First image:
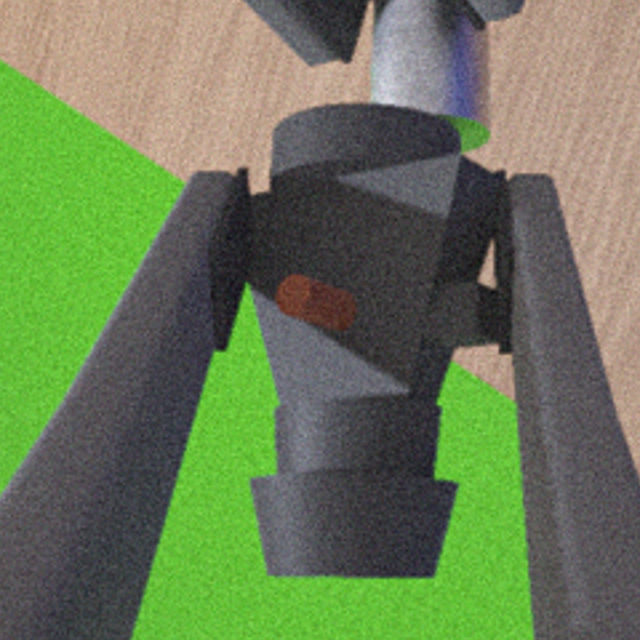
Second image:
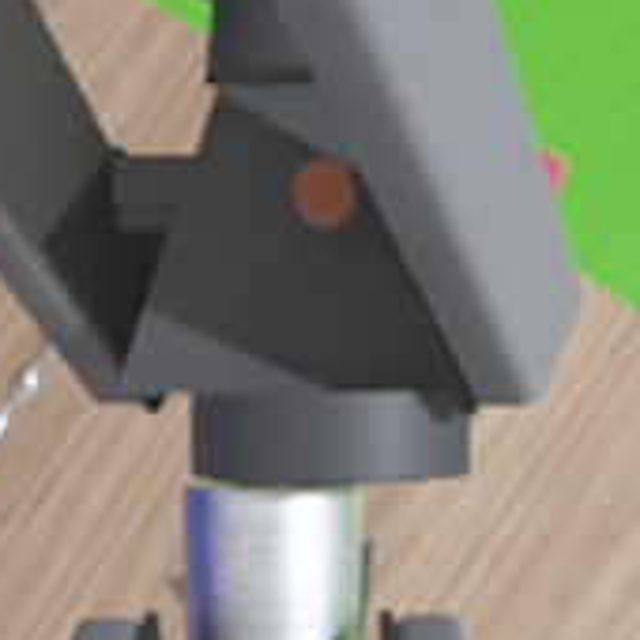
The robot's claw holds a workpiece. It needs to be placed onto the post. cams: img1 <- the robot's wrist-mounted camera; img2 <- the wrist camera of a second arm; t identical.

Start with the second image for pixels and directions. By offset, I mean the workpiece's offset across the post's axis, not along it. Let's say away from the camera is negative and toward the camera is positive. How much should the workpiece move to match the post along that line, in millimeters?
-7.4 mm

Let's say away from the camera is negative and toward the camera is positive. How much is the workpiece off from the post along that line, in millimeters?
+7.4 mm

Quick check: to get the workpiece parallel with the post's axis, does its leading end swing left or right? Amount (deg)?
0°
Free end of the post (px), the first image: (429, 135)
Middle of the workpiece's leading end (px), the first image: (367, 137)
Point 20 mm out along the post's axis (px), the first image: (427, 265)
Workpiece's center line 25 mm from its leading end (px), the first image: (361, 304)
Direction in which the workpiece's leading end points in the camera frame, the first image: [0.02, -0.91, 0.41]
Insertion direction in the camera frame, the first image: [0.02, -0.91, 0.41]
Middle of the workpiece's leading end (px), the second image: (330, 474)
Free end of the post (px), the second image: (270, 484)
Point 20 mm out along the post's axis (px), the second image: (268, 292)
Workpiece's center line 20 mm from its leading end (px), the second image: (328, 274)
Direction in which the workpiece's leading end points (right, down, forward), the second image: [0.01, 1.00, 0.05]
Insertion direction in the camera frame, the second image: [0.01, 1.00, 0.05]
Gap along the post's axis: 1.4 mm
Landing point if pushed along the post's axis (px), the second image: (331, 488)
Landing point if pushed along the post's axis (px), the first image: (367, 128)

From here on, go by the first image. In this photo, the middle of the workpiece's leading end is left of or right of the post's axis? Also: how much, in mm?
9.3 mm left

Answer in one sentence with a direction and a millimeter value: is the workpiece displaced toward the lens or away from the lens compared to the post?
It is displaced 2.4 mm toward the lens.

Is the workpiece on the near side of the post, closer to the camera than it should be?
Yes
